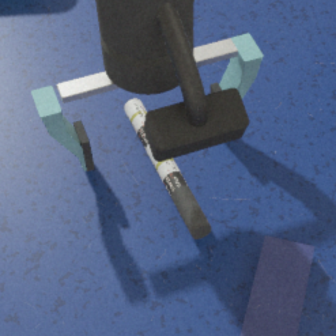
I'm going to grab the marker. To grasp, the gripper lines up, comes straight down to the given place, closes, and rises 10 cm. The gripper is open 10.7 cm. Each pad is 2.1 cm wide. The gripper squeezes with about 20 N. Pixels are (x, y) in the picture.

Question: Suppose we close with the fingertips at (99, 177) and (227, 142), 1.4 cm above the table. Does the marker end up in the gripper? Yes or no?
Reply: No
